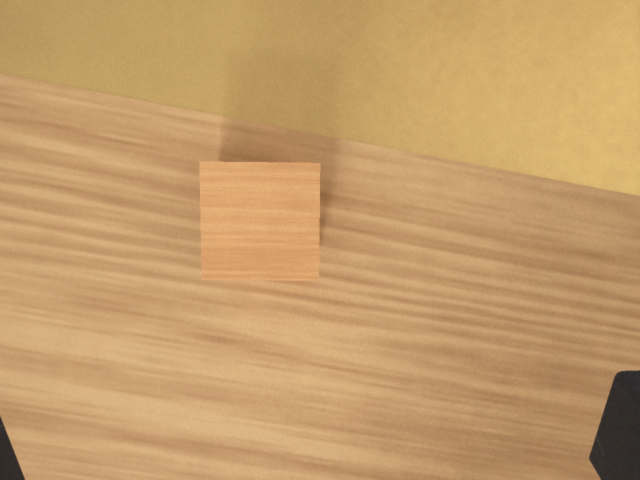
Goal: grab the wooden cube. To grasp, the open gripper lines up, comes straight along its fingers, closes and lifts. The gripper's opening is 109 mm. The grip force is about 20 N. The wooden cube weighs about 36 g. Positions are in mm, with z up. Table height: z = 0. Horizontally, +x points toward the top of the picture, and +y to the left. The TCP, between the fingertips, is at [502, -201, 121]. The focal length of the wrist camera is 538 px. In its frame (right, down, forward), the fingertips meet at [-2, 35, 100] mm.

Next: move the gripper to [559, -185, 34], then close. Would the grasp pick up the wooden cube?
Yes.

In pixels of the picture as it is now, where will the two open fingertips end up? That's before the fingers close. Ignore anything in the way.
[92, 144] and [422, 137]

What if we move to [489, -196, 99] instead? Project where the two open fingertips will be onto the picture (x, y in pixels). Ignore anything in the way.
[43, 442] and [519, 424]

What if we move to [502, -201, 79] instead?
[97, 358] and [513, 344]
